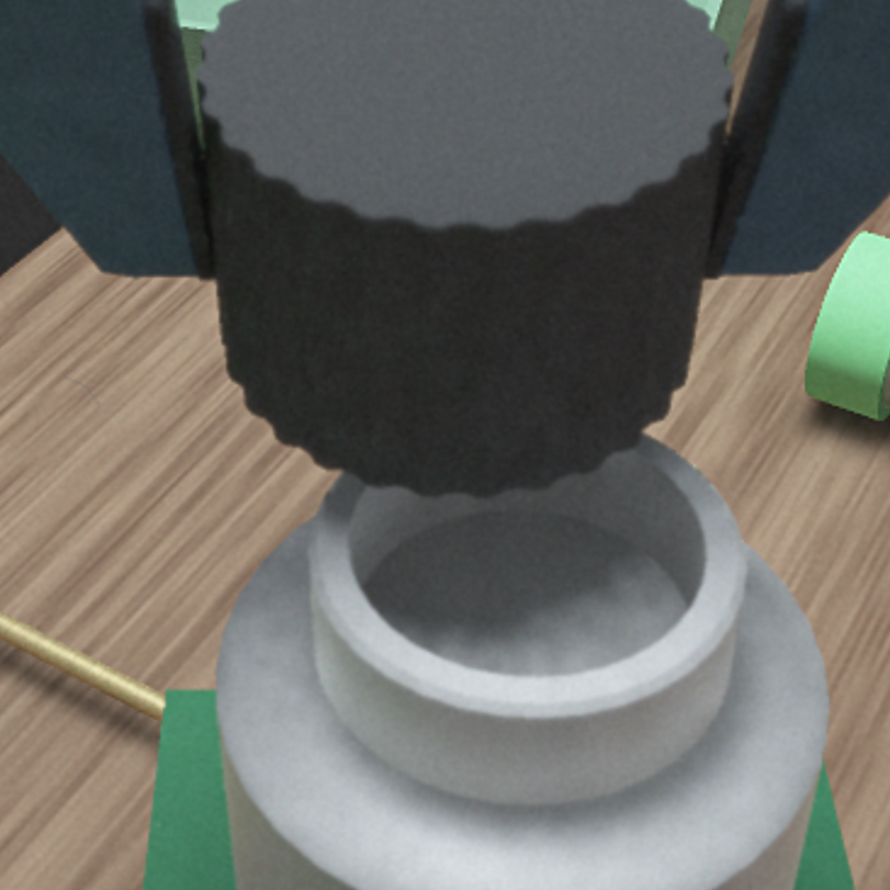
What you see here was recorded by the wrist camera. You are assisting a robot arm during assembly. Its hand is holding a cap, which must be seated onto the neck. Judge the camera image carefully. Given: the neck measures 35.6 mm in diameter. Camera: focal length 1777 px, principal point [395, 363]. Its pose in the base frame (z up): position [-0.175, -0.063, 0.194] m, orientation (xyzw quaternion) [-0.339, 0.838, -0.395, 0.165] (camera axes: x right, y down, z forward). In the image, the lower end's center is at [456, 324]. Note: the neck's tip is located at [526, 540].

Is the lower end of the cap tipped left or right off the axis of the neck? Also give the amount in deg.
1 degree left
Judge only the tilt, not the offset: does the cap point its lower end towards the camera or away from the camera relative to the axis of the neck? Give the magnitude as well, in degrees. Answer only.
4 degrees away
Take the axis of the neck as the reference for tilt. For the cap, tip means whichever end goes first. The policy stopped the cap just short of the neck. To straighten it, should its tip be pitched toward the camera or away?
Its tip should be pitched toward the camera.
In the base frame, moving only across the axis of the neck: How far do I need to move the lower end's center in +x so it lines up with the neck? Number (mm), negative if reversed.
-17.0
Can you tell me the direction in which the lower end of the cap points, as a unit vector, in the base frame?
[0.05, -0.05, -1.00]
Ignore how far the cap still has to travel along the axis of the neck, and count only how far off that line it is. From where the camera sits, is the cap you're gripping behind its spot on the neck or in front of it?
Behind
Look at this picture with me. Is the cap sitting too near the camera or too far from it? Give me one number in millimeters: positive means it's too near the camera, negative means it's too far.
-18.5 mm
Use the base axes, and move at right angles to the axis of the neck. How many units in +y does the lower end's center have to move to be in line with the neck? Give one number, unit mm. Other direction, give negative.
9.8
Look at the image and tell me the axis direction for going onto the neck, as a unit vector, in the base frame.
[0.00, 0.00, -1.00]
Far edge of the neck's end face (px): [527, 404]
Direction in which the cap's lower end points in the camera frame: [0.00, 0.73, 0.69]
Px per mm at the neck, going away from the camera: 8.7
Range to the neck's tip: 14.6 cm
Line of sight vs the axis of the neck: 45 degrees
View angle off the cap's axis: 48 degrees
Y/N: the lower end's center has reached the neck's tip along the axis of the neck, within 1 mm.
No
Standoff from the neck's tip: 7.6 mm
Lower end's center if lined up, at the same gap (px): [530, 471]
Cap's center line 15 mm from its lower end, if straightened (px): [458, 180]
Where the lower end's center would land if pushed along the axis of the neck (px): [455, 391]
